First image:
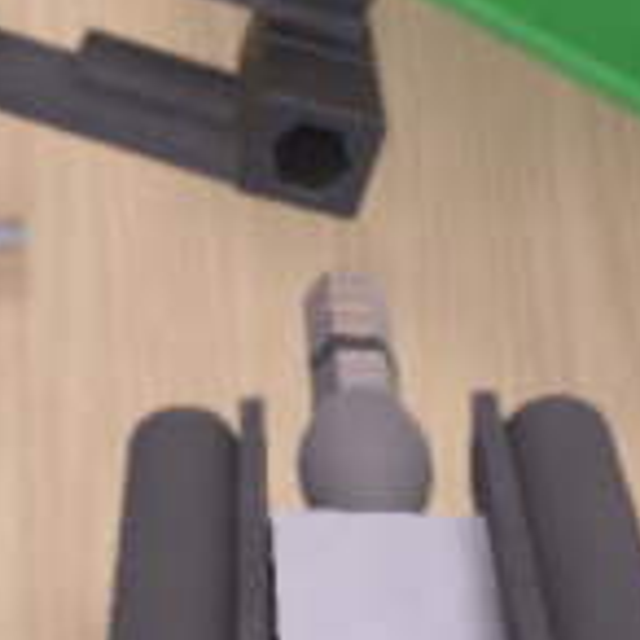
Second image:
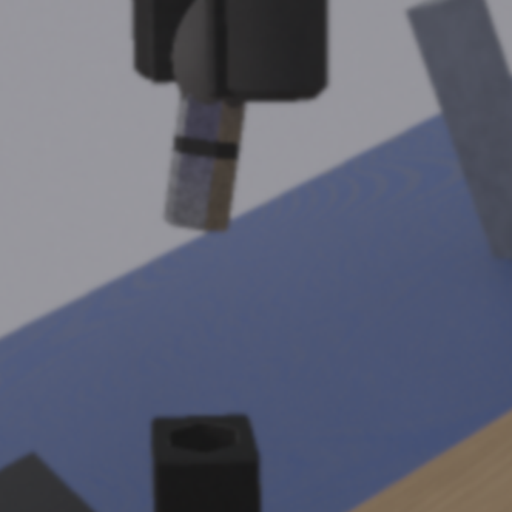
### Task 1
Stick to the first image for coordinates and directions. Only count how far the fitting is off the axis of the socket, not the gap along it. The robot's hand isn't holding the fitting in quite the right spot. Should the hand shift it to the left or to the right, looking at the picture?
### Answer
It should shift it to the left.

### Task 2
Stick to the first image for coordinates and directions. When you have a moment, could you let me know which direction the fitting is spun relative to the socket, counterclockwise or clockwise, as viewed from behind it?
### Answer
Counterclockwise

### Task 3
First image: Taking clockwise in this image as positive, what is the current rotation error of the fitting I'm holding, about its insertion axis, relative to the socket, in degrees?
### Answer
-11.4°

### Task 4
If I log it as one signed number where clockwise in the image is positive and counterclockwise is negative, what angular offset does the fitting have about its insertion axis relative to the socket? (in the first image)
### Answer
-11.4°

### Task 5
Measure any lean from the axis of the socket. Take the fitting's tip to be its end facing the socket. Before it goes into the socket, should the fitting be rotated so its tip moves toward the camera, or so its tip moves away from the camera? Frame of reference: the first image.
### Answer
It should be rotated so its tip moves away from the camera.

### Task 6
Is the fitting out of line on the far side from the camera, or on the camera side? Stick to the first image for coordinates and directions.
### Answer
On the far side from the camera, 1 mm.

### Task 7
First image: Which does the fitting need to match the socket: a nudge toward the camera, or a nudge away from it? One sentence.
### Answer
It needs a nudge toward the camera.

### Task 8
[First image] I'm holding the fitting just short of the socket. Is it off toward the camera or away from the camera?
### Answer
It's off away from the camera.
